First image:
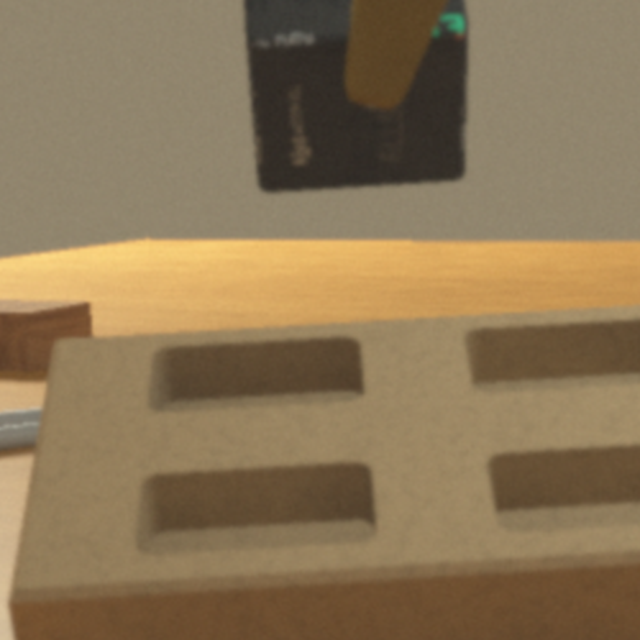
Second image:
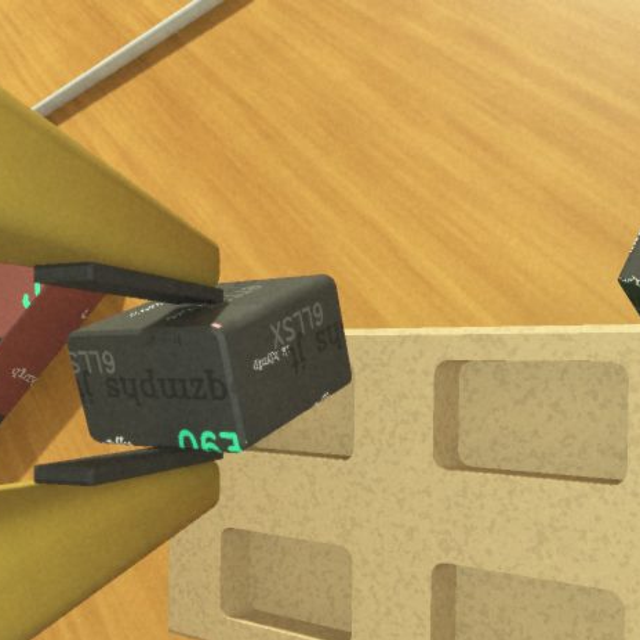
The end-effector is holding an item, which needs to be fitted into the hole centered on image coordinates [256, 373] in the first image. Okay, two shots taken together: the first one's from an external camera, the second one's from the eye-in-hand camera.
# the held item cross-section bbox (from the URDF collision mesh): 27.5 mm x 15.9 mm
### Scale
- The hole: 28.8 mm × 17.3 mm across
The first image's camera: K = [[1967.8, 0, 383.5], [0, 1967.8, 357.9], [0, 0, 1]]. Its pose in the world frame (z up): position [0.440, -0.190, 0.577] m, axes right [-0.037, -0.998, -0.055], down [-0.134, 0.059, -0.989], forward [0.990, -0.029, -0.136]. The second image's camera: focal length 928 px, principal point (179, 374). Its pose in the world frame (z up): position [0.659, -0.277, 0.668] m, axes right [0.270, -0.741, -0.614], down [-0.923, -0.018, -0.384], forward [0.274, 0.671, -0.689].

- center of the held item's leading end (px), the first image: (358, 149)
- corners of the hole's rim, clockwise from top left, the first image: (152, 347), (359, 335), (365, 400), (146, 413)
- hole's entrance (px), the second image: (284, 407)
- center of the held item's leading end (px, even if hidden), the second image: (265, 332)
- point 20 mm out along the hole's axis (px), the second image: (212, 411)
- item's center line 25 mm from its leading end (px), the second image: (152, 388)
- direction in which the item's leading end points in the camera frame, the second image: [0.64, -0.31, 0.70]
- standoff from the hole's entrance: 26.6 mm
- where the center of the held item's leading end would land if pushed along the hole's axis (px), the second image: (361, 337)
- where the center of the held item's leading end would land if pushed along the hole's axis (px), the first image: (366, 322)
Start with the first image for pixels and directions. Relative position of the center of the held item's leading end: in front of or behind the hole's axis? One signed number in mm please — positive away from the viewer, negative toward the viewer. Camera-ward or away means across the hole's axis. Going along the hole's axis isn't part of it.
+12.2
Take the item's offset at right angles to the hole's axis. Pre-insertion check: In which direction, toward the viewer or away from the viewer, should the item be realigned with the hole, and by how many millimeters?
Toward the viewer, 12.2 mm
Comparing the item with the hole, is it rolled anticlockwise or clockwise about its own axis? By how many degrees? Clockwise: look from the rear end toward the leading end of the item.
anticlockwise, 1.0°
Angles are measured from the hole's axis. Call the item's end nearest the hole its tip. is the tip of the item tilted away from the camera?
yes
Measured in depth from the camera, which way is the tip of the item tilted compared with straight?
Away from the camera
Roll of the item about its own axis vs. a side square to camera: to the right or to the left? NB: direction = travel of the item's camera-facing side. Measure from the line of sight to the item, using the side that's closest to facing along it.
right
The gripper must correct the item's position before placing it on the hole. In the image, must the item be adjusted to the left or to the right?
To the left
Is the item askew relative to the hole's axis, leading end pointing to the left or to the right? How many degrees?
left, 0.2°
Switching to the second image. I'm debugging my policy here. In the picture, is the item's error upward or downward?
Upward
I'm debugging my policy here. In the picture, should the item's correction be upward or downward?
Downward
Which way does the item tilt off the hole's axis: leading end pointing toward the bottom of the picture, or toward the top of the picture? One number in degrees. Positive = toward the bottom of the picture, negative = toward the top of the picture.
-18.1
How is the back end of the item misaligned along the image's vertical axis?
Tilted down
